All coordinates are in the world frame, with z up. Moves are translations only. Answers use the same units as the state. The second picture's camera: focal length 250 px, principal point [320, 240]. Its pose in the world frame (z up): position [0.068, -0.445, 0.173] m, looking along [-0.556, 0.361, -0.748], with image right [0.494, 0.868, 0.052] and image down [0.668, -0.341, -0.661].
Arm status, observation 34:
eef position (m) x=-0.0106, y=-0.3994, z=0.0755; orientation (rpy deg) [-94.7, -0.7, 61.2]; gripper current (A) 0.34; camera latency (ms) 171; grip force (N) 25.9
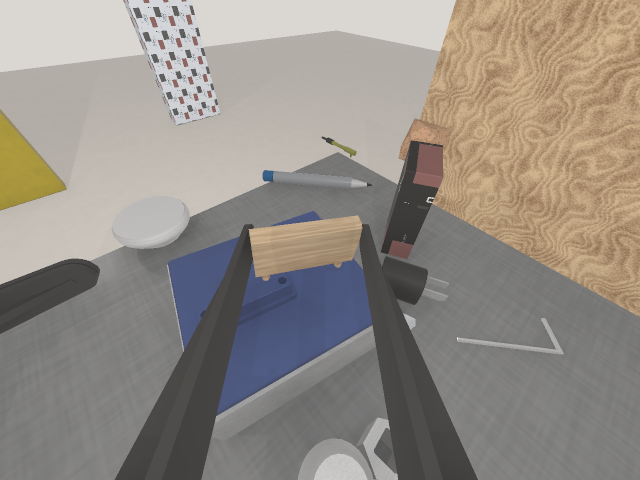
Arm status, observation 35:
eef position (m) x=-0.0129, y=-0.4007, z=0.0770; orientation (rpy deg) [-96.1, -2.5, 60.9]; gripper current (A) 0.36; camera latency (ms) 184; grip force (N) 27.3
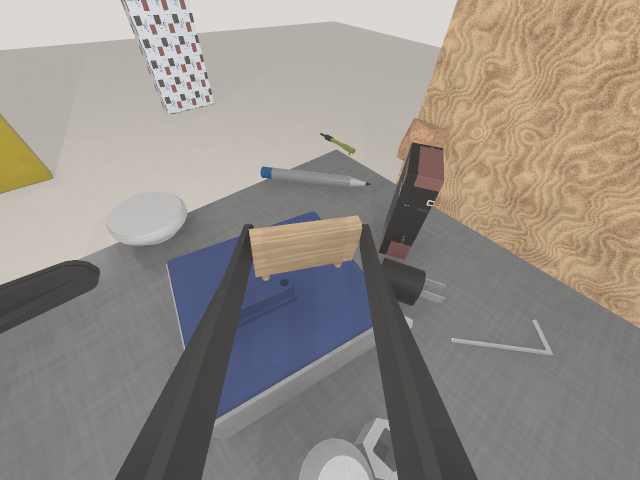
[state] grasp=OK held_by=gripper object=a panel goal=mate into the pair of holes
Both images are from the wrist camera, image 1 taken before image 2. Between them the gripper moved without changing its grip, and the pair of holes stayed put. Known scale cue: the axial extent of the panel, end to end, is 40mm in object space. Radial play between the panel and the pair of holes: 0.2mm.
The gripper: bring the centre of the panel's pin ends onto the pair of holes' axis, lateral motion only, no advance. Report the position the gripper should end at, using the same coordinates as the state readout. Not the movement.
x=-0.0130, y=-0.4357, z=0.0770

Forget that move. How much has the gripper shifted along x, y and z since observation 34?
x=-0.0023, y=-0.0013, z=0.0015
